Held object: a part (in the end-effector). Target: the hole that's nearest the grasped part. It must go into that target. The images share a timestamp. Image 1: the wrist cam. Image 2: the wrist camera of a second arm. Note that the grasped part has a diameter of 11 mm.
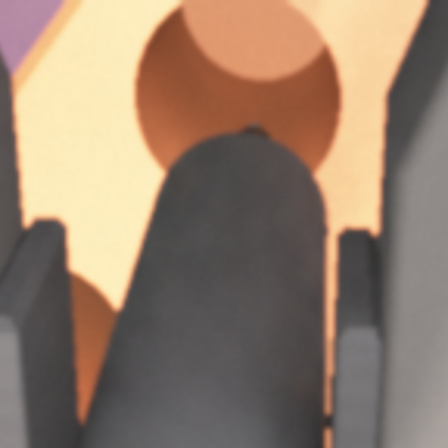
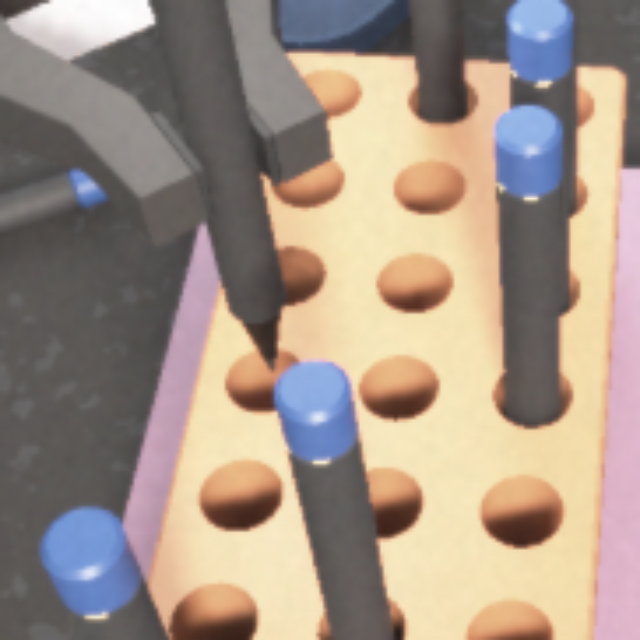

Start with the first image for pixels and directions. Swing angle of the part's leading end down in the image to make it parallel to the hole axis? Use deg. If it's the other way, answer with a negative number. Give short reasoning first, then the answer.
Leading end at (255, 130)
30 mm back along its center line: (233, 268)
If it were straight, that would be at (232, 268)
The difference has a component of 0.1 px up in the image
At about 17.23 px/mm, that's 0.1 / 17.23 = 0.0 mm
Its tail end leans asin(0.0 / 30) = 0° that way
Answer: 0

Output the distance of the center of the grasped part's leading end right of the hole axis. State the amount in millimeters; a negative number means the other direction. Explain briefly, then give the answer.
Leading end at (255, 130), hole at (237, 101)
Gap along the axis ≈ 3.6 mm
Pushed straight in, it lands at (257, 118)
Its miss has a component of 19.5 px right
Scale that way ≈ 13.24 px/mm
Offset = 19.5 / 13.24 = 1.5 mm
Answer: 1.5

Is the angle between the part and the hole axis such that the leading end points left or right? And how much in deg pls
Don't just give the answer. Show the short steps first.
Leading end at (255, 130)
30 mm back along its center line: (233, 268)
If it were straight, that would be at (232, 268)
The difference has a component of 1.3 px right
At about 17.32 px/mm, that's 1.3 / 17.32 = 0.1 mm
Its tail end leans asin(0.1 / 30) = 0° that way
Answer: 0°

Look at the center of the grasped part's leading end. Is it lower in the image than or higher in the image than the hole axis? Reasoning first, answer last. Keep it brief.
Leading end at (255, 130), hole at (237, 101)
Gap along the axis ≈ 3.6 mm
Pushed straight in, it lands at (257, 118)
Its miss has a component of 16.3 px down in the image
Scale that way ≈ 14.0 px/mm
Offset = 16.3 / 14.0 = 1.2 mm
Answer: Lower
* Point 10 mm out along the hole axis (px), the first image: (230, 137)
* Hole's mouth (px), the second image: (265, 380)
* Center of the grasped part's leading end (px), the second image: (272, 369)
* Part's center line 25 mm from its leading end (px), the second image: (254, 289)
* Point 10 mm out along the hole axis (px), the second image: (258, 350)
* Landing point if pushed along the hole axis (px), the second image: (275, 380)

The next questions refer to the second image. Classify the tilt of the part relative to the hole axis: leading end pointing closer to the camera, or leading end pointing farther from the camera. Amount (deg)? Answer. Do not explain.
0°

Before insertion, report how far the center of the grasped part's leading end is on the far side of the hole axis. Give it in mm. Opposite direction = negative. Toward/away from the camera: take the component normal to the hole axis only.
-0.6
